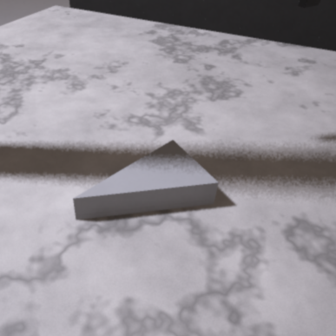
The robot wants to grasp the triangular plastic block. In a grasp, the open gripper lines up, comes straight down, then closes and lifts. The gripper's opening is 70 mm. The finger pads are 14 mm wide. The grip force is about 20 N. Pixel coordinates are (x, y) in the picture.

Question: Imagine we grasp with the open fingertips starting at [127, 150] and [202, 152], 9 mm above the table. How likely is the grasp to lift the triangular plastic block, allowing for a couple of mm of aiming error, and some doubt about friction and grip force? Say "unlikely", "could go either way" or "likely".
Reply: could go either way
